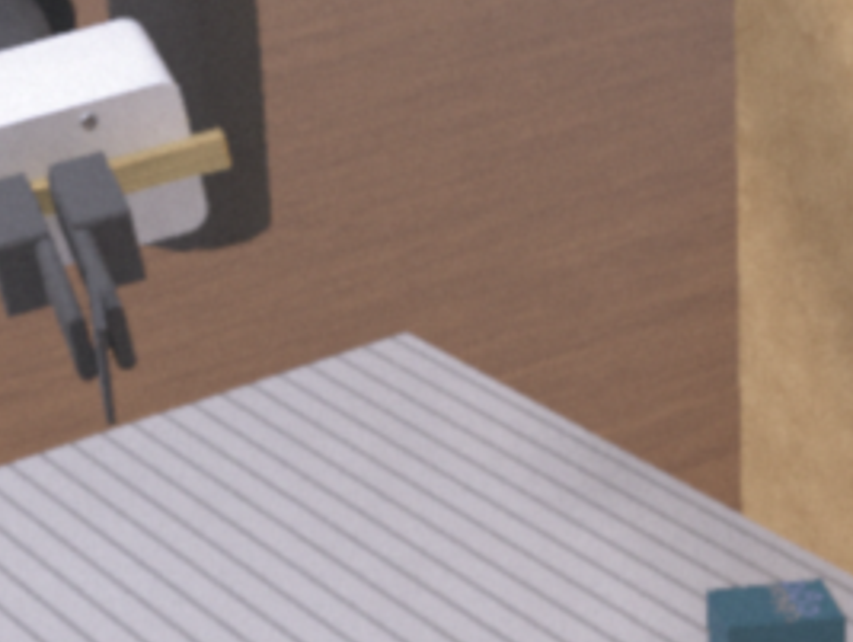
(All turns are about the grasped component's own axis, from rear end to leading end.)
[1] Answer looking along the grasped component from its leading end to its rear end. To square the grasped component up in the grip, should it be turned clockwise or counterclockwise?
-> counterclockwise
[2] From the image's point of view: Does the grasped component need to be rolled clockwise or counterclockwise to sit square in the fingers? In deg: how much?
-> counterclockwise, 7 deg
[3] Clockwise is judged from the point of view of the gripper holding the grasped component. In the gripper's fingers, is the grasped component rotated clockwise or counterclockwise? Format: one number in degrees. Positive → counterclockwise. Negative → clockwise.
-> +7
